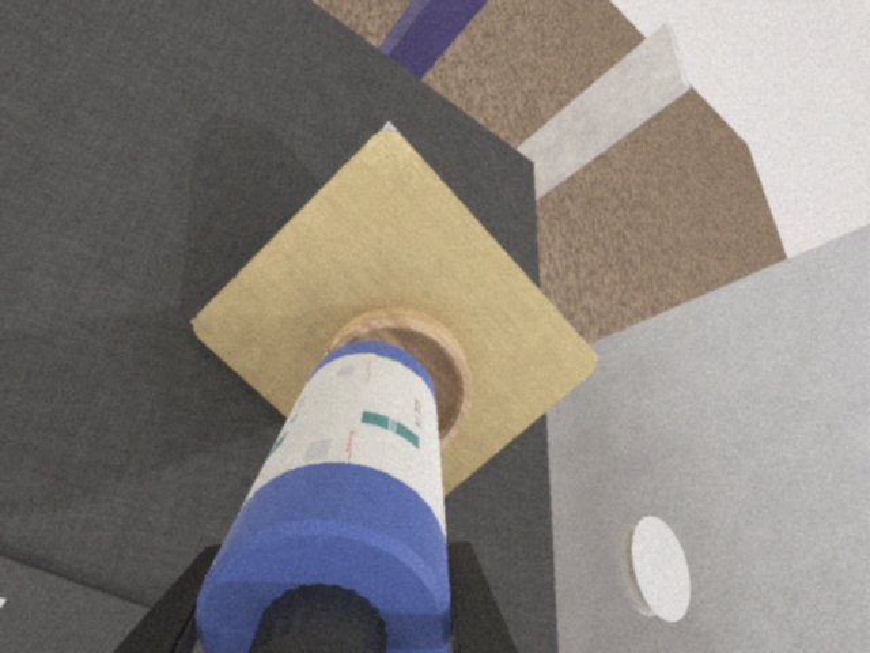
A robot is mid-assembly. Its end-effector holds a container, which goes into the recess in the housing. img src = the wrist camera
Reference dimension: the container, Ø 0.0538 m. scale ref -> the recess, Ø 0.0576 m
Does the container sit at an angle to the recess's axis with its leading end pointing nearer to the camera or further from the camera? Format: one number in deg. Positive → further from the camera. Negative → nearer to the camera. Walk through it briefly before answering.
Leading end at (371, 400)
50 mm back along its center line: (358, 463)
If it were straight, that would be at (360, 460)
The difference has a component of 3.6 px further from the camera
At about 2.74 px/mm, that's 3.6 / 2.74 = 1.3 mm
Its rear end leans asin(1.3 / 50) = 1° that way, so its leading end points nearer to the camera
=> -1
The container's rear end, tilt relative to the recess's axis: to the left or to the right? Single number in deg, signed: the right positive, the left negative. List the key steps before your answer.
Leading end at (371, 400)
50 mm back along its center line: (358, 463)
If it were straight, that would be at (360, 460)
The difference has a component of 2.4 px to the left
At about 3.06 px/mm, that's 2.4 / 3.06 = 0.8 mm
Its rear end leans asin(0.8 / 50) = 1° that way, so its leading end points to the right
=> -1
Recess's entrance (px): (393, 394)
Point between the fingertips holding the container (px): (340, 550)
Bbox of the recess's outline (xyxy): [328, 331, 458, 453]
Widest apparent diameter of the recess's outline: 131 px
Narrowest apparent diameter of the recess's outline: 121 px
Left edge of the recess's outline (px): (328, 387)
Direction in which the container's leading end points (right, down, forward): [-0.01, -0.29, 0.96]
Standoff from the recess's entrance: 11.7 mm
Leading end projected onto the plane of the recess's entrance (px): (372, 390)
